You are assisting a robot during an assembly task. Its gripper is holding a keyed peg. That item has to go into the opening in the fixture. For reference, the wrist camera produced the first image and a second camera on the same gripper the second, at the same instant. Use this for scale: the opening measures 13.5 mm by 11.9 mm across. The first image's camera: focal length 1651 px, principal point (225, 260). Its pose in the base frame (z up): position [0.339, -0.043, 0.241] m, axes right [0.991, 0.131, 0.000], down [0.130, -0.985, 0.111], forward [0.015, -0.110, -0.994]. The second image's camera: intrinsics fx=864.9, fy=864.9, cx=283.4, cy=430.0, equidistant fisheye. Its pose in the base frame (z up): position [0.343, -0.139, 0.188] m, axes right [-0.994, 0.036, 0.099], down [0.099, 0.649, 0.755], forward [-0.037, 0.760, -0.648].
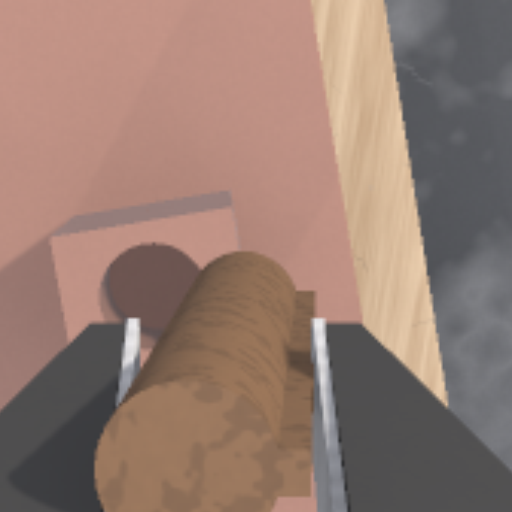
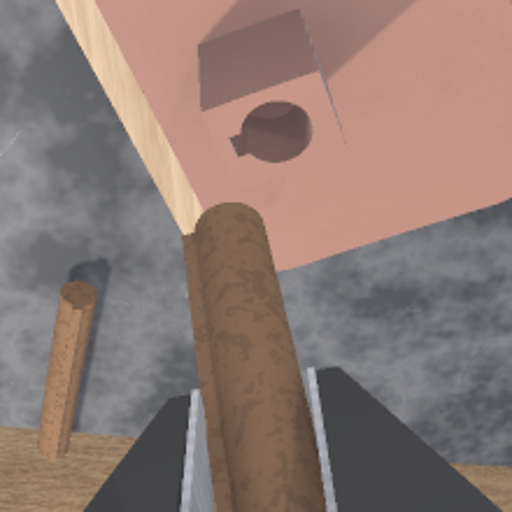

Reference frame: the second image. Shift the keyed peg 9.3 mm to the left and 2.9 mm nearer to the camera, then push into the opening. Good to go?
Not yet. That move goes the wrong way. Tilt the keyed peg's tail end 3° to the left, pivoting on its tip. Twist it 10° anticlockwise, as seen from its tail end. Shift the keyed peg 9.3 mm to the right and 2.9 mm nearer to the camera. Then guide it straight in.
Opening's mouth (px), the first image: (153, 297)
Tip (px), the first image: (243, 305)
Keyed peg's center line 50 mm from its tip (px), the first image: (207, 412)
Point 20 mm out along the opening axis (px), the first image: (144, 324)
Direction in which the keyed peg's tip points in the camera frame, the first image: [0.06, -0.11, 0.99]
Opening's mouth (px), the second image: (276, 132)
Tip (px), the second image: (229, 231)
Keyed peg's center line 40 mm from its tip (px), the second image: (268, 435)
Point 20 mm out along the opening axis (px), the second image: (289, 199)
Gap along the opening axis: 22.0 mm
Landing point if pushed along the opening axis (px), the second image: (222, 154)
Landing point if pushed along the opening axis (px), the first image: (241, 277)

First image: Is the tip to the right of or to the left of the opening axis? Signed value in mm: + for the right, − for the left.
9.5

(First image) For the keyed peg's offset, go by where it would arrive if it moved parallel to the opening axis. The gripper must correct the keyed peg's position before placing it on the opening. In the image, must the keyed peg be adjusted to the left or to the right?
To the left
